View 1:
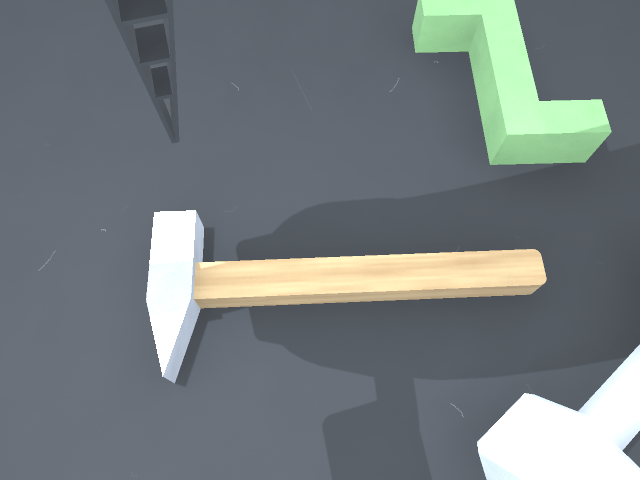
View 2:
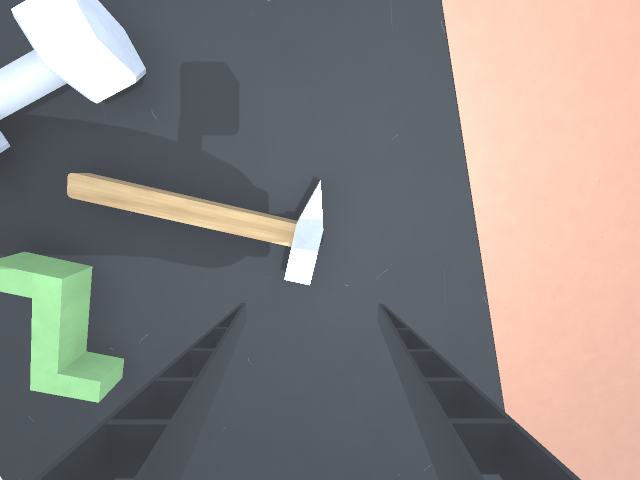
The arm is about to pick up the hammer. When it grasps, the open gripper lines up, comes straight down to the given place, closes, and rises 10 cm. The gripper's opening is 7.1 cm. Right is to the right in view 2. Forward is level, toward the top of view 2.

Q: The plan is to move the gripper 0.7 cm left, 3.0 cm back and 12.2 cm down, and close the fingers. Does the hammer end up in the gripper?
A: No.
